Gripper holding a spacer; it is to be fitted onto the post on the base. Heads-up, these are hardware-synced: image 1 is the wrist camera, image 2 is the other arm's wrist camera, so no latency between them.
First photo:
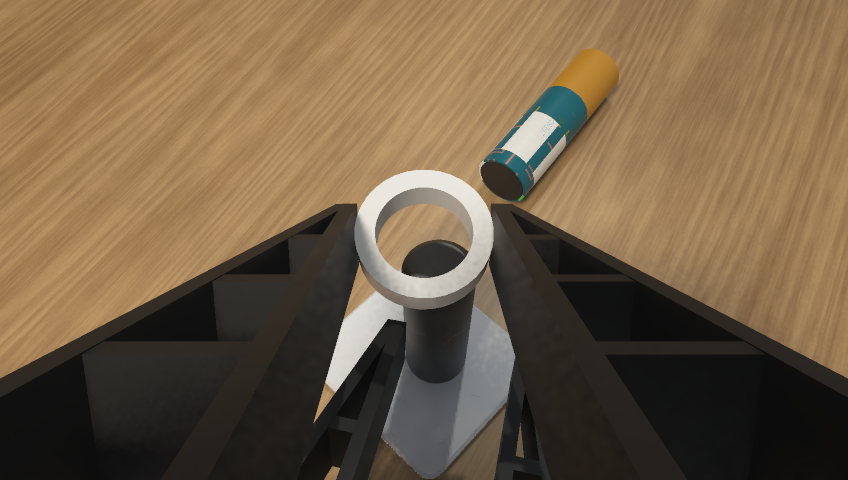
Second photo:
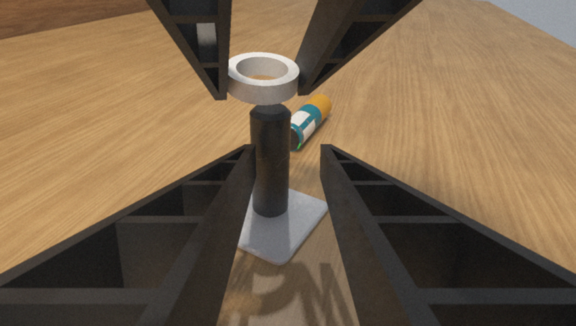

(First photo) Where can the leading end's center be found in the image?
[423, 246]
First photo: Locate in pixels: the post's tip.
[439, 267]
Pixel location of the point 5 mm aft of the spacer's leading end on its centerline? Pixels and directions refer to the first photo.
[424, 237]
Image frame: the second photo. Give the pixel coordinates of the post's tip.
[270, 108]
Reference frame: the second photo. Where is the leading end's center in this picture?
[261, 86]
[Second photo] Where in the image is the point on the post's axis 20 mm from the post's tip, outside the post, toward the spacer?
[270, 58]
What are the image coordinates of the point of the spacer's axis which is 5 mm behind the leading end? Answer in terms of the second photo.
[262, 74]
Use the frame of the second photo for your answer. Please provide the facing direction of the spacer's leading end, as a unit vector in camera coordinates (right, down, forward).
[-0.08, 0.76, 0.65]
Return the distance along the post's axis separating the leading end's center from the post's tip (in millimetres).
9 mm
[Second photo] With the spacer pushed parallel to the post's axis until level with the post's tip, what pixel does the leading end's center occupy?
[262, 108]
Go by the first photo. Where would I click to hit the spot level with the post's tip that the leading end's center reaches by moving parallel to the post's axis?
[423, 267]
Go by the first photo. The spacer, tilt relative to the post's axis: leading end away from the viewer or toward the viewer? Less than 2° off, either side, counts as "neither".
away
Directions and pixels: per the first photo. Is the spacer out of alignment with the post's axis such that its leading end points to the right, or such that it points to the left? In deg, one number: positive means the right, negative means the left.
-1
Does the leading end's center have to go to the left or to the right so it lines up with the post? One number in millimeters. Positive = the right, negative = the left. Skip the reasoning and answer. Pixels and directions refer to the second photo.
3
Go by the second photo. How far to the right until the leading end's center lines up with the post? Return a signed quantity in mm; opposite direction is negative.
3
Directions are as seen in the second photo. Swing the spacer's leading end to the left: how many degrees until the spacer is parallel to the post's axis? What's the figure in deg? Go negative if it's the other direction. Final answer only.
-2
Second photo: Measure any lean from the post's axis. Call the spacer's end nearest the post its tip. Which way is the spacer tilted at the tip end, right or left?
Left
